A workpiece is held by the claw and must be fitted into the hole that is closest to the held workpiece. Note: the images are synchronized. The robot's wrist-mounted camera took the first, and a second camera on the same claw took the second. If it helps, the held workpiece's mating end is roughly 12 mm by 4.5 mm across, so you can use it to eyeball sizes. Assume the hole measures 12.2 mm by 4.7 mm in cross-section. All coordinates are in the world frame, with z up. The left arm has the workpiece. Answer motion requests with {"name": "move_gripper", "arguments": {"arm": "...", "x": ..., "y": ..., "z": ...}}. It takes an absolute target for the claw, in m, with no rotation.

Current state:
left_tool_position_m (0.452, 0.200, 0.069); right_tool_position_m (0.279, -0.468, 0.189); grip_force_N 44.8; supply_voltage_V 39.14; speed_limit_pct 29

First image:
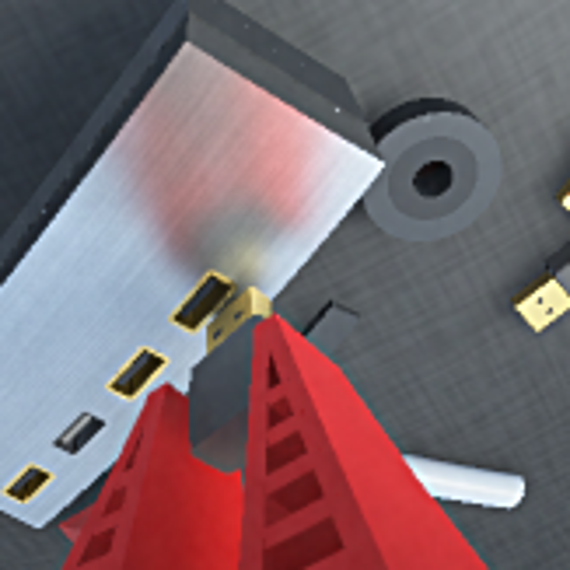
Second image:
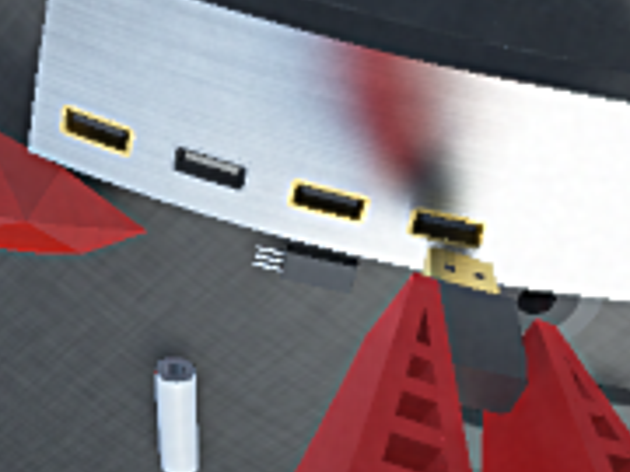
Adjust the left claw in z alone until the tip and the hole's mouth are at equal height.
{"name": "move_gripper", "arguments": {"arm": "left", "x": 0.452, "y": 0.200, "z": 0.066}}

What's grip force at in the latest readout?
44.8 N
